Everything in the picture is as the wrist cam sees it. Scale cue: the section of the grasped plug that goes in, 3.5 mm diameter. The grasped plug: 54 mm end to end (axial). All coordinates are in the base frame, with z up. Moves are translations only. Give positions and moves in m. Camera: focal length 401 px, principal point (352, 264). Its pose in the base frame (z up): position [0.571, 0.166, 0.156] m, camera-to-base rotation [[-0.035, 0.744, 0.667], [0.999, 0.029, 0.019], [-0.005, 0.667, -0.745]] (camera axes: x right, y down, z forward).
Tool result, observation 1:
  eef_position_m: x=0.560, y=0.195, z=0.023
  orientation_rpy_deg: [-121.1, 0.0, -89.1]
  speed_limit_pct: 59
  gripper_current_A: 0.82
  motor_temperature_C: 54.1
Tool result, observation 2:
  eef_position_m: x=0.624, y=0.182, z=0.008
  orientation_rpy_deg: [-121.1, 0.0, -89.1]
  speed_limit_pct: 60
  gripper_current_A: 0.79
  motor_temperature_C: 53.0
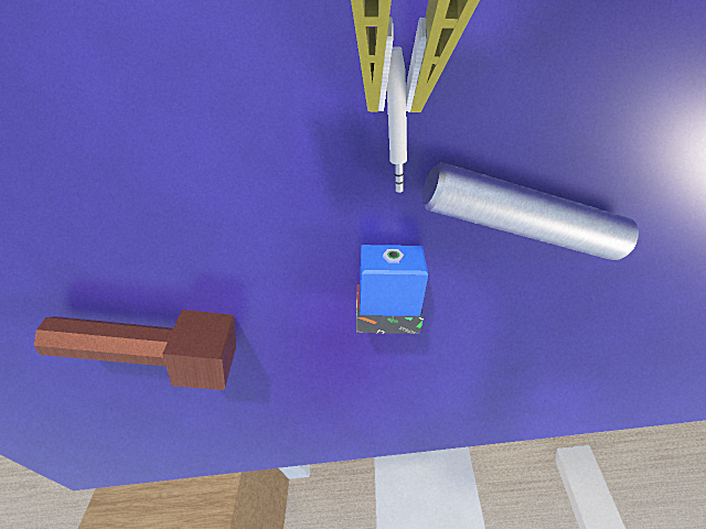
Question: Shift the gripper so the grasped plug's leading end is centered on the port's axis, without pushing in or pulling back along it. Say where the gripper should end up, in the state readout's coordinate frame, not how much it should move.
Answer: x=0.624, y=0.183, z=0.008

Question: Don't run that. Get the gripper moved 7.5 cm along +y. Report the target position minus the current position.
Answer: x=0.000, y=0.075, z=0.000
